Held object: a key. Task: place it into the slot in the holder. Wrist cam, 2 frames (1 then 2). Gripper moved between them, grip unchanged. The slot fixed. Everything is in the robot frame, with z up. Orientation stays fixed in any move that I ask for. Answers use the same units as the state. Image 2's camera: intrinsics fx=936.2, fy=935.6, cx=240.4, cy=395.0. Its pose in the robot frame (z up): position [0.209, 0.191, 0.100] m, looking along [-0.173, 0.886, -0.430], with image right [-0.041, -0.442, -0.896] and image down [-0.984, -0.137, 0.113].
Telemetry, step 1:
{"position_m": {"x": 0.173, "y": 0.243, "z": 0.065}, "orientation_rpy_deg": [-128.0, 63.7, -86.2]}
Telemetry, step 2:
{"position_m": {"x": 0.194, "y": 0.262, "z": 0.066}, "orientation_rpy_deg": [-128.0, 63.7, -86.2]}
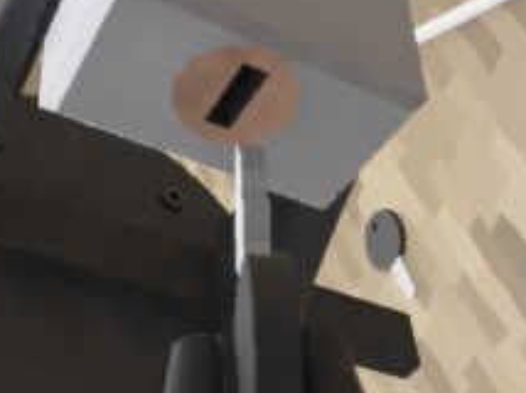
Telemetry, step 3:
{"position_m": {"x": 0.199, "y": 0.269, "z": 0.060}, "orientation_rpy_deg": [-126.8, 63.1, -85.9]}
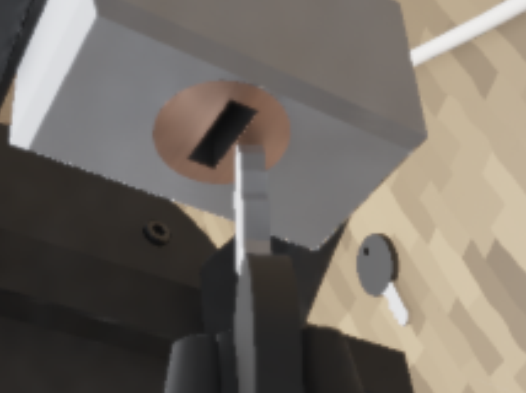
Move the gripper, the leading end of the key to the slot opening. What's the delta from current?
{"x": 0.002, "y": 0.001, "z": 0.003}
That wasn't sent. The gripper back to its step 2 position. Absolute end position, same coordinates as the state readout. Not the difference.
{"x": 0.194, "y": 0.262, "z": 0.066}
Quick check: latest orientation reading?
[-126.8, 63.1, -85.9]
